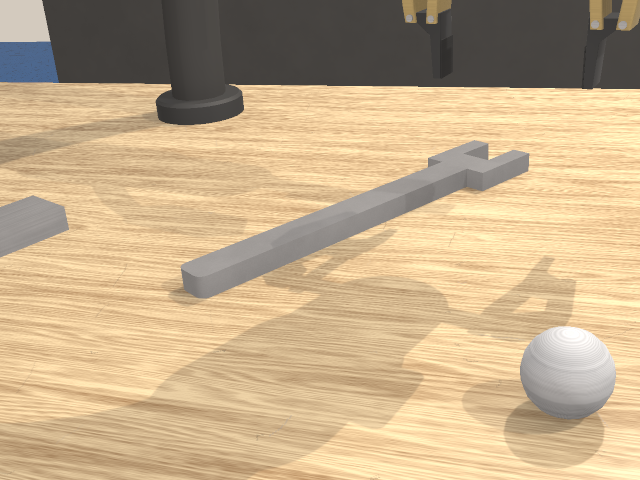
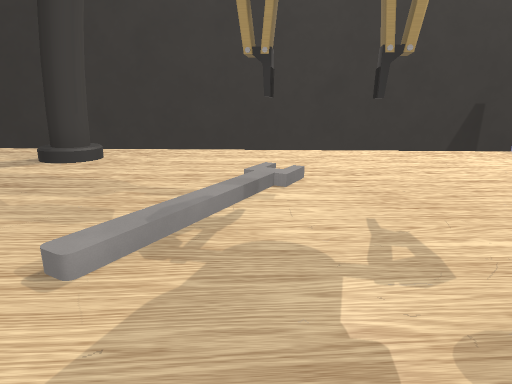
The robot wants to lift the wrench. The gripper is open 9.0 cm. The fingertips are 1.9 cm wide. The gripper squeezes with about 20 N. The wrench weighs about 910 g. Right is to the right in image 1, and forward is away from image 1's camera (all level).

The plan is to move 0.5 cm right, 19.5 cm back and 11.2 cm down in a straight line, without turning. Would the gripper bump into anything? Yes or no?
Yes
